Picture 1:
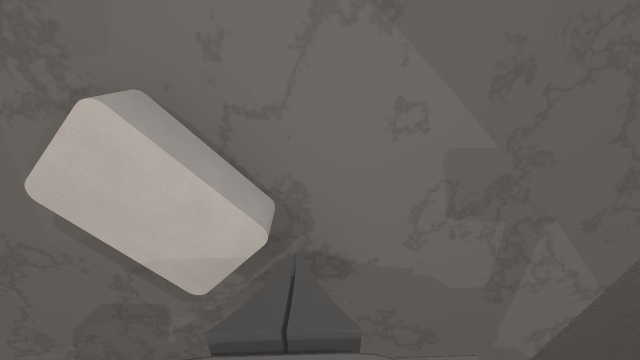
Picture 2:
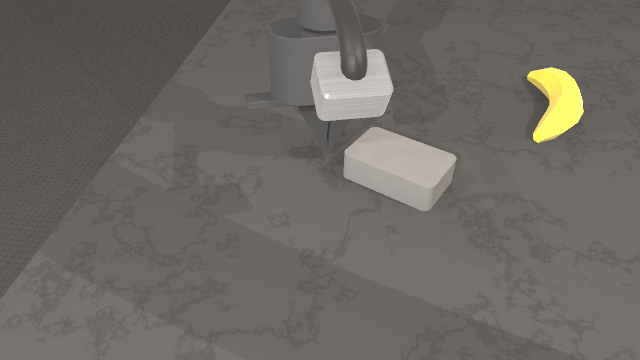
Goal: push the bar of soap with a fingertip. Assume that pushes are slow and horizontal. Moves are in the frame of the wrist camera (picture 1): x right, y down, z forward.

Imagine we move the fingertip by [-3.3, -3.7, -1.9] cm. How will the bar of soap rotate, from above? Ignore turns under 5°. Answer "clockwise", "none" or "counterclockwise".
counterclockwise

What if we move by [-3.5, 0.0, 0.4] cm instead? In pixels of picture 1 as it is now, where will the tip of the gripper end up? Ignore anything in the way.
[228, 261]
